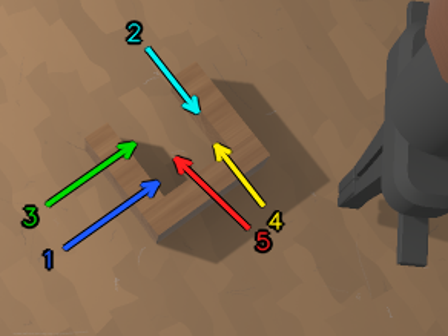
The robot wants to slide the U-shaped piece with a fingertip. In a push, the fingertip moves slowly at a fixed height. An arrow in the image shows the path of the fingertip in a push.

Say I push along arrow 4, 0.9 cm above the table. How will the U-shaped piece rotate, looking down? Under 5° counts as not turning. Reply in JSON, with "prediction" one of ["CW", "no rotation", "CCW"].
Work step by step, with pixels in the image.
The push goes from [262, 204] to [216, 146].
In the image, it goes mostly up.
The center of mass is at [182, 161].
The push's line passes right of the center of mass.
Pushing up, right of the center of mass, turns it counterclockwise.
Answer: {"prediction": "CCW"}
